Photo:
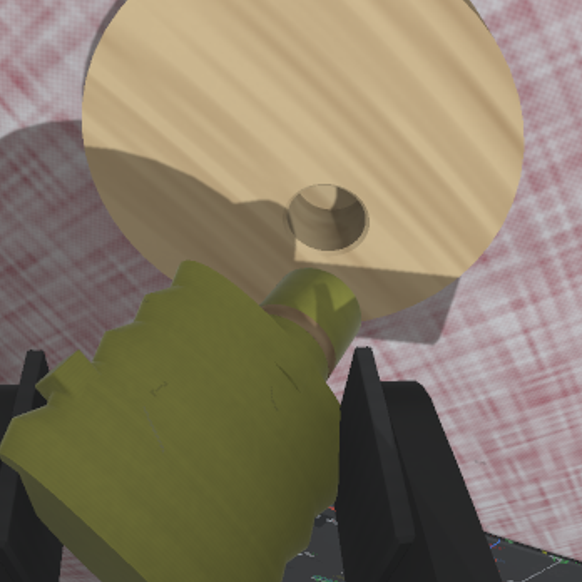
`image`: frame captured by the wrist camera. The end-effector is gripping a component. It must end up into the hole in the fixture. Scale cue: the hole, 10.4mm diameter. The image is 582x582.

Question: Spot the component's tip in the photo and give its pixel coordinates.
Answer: (320, 305)

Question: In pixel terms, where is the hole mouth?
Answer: (326, 221)

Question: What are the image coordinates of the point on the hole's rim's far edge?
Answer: (322, 252)

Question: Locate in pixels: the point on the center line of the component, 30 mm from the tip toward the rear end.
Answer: (151, 521)

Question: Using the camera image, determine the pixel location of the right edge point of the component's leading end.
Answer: (360, 320)

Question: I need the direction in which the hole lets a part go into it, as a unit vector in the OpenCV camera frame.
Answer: [0.21, -0.65, 0.73]

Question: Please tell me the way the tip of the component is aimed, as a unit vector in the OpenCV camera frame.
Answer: [0.54, -0.55, 0.63]

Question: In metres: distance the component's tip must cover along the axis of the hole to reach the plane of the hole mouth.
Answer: 0.0188 m

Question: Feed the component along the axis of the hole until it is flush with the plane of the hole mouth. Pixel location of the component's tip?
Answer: (331, 208)

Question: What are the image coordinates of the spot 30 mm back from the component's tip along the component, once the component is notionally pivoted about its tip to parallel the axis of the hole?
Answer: (281, 570)

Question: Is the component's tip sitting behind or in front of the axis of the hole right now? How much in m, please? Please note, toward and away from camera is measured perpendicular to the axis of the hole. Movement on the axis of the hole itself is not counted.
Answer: In front, 0.0022 m

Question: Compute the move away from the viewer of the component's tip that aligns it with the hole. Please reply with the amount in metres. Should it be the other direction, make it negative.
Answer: 0.0022

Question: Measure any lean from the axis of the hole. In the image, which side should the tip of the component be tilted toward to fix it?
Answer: Left

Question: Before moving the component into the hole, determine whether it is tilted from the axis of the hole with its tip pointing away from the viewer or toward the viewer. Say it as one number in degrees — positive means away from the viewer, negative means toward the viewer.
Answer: 1.3

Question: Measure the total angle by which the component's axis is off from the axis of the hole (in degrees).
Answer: 20.6°

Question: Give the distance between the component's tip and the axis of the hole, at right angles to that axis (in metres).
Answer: 0.0022 m
